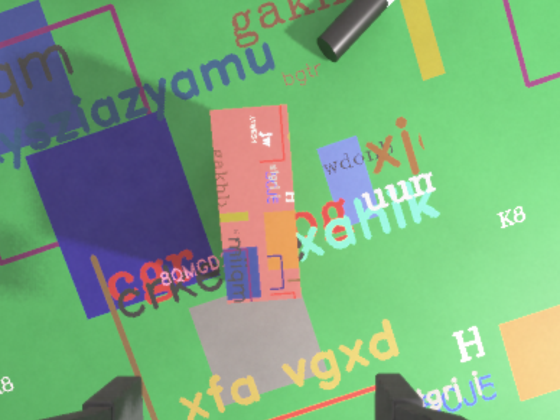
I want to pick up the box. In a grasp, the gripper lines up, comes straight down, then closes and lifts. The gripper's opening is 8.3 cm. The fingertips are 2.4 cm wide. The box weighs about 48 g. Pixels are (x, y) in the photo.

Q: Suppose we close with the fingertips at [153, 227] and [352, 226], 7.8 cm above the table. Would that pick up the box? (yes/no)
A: no
